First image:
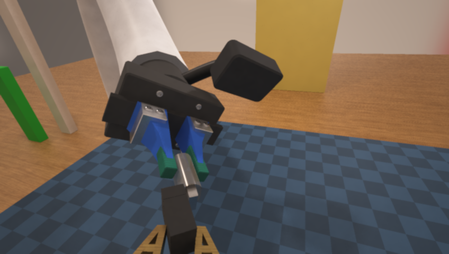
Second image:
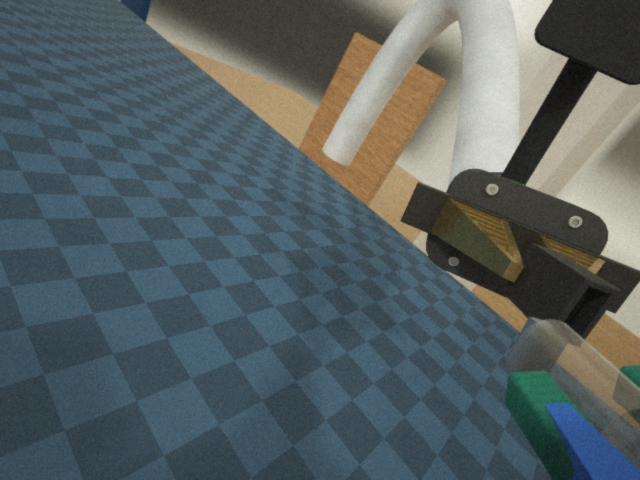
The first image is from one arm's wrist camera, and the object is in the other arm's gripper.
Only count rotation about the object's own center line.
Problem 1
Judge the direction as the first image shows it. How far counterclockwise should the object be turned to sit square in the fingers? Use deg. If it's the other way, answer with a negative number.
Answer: -20
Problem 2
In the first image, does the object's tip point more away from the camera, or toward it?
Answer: Toward
